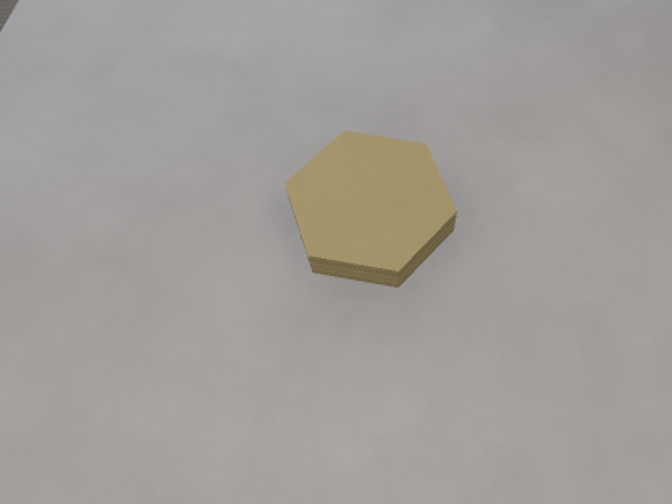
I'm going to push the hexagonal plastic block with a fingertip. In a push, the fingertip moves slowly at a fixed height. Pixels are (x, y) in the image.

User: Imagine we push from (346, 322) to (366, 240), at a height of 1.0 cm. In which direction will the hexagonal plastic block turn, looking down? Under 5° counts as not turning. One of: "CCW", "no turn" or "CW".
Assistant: no turn
